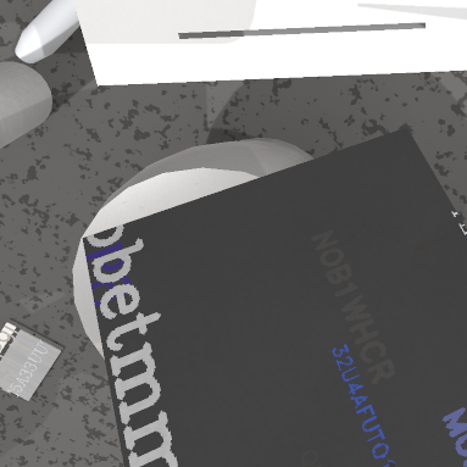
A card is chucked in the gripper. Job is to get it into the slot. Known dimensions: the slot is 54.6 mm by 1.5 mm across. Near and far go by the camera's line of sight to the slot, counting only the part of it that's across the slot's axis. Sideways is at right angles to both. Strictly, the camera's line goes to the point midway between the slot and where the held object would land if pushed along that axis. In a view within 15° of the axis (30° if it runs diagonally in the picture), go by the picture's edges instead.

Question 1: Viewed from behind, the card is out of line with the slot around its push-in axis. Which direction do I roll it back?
Counterclockwise
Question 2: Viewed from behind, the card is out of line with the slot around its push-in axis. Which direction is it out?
Clockwise
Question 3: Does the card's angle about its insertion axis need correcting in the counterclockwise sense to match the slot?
Yes.
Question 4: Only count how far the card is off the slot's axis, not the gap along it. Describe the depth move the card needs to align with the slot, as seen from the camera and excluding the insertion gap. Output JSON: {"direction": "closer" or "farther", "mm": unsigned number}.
{"direction": "closer", "mm": 4}
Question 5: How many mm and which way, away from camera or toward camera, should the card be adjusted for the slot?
4 mm toward the camera.
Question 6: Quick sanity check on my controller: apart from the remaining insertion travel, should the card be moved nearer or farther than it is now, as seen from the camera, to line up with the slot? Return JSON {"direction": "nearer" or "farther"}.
{"direction": "nearer"}
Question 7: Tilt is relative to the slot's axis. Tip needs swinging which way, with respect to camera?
Away from the camera.
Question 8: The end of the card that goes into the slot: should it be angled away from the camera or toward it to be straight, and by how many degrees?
Away from the camera, 7°
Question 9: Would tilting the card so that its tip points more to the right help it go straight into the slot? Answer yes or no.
yes
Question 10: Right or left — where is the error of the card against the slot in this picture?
Right
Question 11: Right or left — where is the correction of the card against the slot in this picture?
Left
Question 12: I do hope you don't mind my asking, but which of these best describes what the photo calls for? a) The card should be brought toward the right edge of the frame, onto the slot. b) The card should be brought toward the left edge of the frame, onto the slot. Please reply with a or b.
b
